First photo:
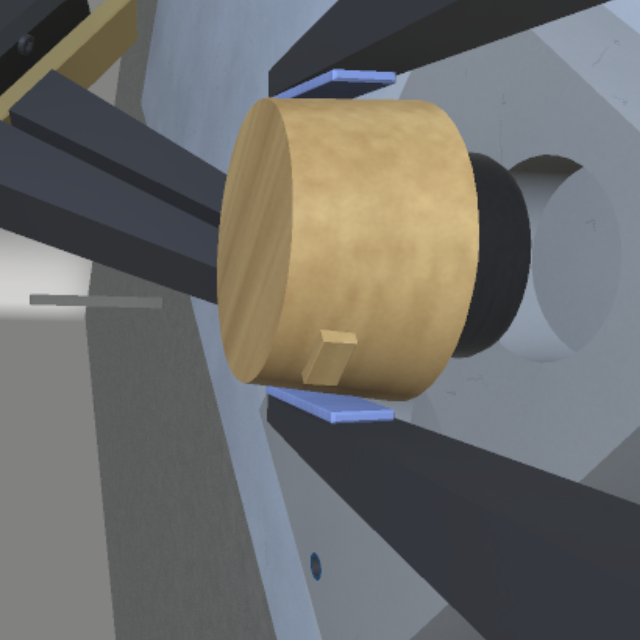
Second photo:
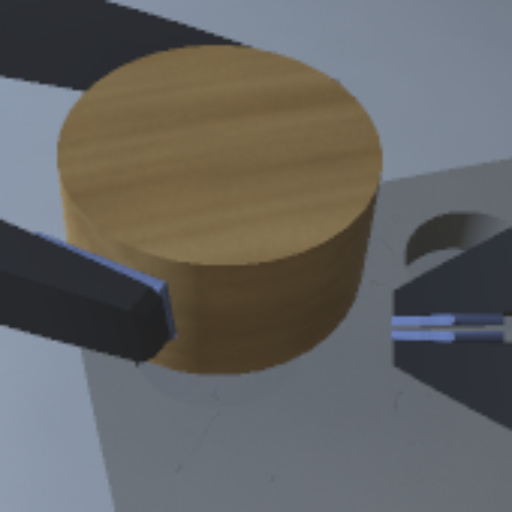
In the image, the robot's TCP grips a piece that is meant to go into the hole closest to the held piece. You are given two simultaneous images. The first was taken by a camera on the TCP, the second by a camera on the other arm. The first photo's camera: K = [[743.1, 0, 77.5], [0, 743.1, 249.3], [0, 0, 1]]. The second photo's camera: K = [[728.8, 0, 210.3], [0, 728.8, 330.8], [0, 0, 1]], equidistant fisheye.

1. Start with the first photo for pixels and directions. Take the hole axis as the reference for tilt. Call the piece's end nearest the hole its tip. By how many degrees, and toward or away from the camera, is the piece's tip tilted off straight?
4.7 degrees, toward the camera.
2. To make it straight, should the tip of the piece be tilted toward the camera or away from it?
The tip should be tilted 4.7° away from the camera.
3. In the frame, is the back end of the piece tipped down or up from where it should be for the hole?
up
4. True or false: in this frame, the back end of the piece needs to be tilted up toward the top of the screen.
False
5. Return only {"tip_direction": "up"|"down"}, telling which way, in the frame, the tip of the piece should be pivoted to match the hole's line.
{"tip_direction": "up"}
